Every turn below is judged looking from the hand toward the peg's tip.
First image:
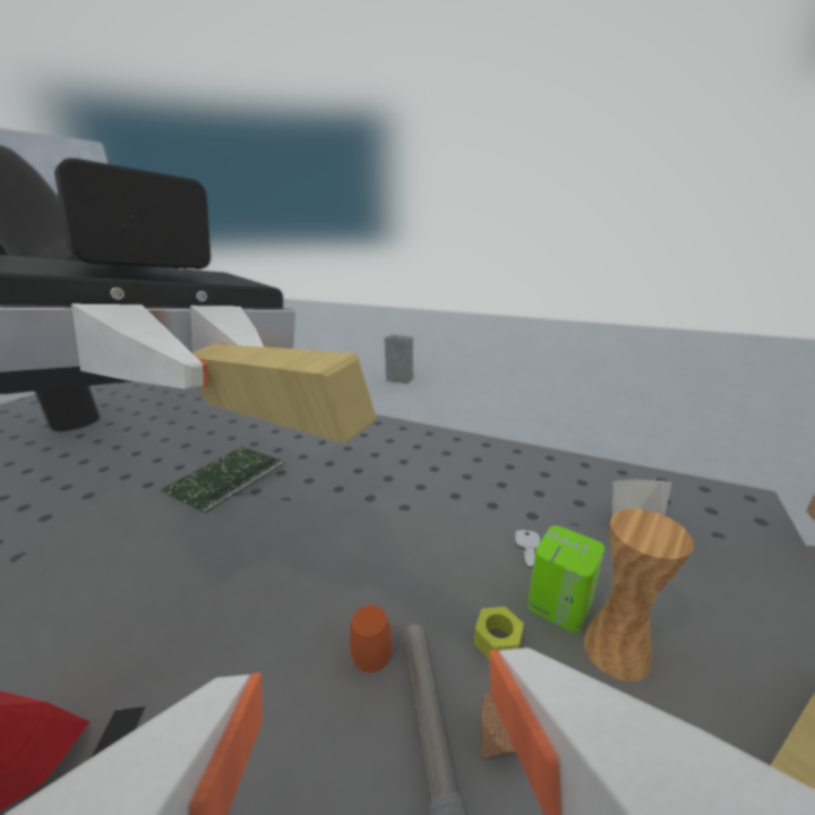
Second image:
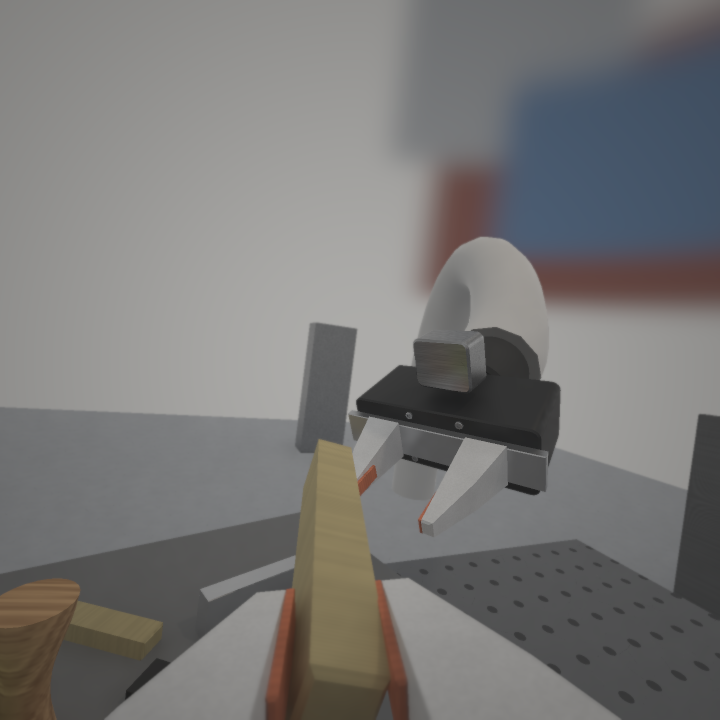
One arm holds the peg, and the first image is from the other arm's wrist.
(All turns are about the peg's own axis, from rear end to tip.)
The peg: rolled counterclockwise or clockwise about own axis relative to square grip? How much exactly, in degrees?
clockwise, 19°
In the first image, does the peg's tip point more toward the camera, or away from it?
toward
